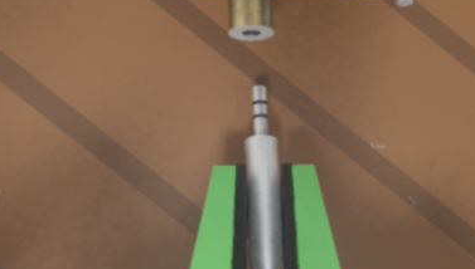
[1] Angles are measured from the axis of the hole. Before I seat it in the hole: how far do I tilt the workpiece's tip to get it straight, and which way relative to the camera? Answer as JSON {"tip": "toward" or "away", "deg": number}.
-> {"tip": "toward", "deg": 11}
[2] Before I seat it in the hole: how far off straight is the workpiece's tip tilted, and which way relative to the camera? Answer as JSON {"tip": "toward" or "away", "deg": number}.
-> {"tip": "away", "deg": 11}
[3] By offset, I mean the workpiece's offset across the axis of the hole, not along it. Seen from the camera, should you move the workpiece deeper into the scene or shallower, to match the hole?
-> Shallower
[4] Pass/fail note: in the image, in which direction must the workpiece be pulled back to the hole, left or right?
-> Left
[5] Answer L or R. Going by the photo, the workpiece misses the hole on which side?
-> R
